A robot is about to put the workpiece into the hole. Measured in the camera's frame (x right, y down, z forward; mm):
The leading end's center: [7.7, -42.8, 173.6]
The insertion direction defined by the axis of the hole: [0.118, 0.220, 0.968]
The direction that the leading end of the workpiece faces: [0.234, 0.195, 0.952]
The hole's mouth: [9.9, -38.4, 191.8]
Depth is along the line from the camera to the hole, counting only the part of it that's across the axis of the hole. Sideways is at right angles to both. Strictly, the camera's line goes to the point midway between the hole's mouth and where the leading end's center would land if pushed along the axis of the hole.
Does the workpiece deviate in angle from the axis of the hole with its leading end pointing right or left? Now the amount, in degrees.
right, 7°
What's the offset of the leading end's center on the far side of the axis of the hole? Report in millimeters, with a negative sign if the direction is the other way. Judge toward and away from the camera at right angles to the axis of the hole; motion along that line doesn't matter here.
0.2
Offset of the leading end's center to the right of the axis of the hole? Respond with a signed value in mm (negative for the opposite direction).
0.1
